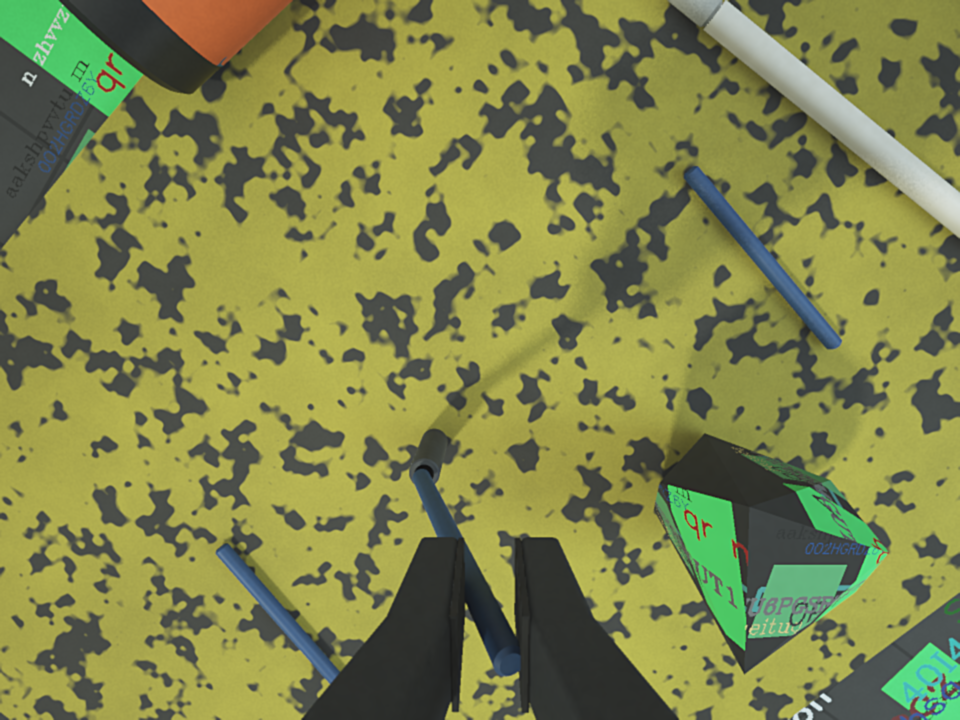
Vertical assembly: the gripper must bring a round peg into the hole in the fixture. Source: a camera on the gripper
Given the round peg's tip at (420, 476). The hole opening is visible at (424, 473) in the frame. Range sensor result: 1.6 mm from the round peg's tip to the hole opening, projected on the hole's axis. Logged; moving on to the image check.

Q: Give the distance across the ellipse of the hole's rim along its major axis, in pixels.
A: 20
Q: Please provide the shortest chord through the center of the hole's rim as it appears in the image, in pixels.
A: 19
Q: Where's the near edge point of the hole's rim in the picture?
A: (427, 464)
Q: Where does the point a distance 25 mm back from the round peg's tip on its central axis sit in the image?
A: (442, 520)
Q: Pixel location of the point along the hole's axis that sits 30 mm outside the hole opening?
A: (405, 533)
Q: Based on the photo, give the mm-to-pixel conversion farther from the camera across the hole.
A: 3.6
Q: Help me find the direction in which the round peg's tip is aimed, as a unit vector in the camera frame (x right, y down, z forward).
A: [-0.29, -0.15, 0.95]
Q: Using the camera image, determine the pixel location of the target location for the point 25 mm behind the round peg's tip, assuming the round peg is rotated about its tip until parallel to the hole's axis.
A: (404, 524)
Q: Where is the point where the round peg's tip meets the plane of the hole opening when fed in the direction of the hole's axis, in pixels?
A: (421, 474)
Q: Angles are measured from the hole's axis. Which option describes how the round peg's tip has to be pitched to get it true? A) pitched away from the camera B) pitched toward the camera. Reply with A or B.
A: B
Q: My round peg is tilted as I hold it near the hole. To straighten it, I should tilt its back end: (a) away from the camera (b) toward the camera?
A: a
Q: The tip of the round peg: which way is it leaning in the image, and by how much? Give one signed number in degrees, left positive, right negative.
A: 17°
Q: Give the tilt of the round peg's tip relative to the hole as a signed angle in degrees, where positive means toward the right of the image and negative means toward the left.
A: -17°
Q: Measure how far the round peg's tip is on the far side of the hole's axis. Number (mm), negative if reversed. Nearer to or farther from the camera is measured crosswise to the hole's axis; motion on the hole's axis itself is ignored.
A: 0
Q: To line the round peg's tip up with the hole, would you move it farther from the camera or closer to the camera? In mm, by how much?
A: 0 mm
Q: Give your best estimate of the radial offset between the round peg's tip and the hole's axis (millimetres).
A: 1
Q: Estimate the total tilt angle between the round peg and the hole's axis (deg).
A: 18
